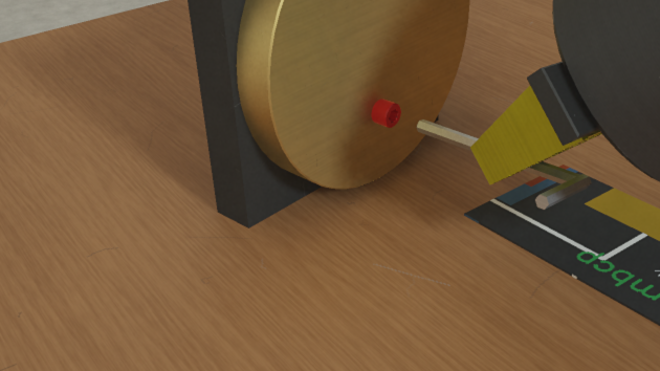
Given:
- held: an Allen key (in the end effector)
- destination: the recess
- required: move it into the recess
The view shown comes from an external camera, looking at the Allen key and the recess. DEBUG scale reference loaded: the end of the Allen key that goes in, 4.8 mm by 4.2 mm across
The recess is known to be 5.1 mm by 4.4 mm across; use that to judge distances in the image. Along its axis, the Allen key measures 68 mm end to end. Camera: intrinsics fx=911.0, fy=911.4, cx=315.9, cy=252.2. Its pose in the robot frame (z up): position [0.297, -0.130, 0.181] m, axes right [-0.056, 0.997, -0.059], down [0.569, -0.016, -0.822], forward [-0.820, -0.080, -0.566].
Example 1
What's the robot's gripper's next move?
Turn the Allen key 9° counterclockwise, as seen from its tail end. Then guide it straight in.
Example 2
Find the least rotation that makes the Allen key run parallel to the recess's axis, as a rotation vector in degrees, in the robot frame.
[0, 0, 0]
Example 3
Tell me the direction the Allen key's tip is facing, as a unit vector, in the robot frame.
[-0.66, -0.75, 0.00]
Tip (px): (420, 125)
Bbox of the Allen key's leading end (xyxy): [416, 119, 424, 131]
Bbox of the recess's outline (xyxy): [389, 109, 397, 122]
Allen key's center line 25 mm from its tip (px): (476, 145)
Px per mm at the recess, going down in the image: 2.8
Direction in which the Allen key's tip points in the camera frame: [-0.71, -0.36, 0.60]
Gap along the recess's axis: 12.6 mm
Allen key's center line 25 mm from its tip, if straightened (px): (476, 145)
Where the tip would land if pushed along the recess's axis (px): (393, 115)
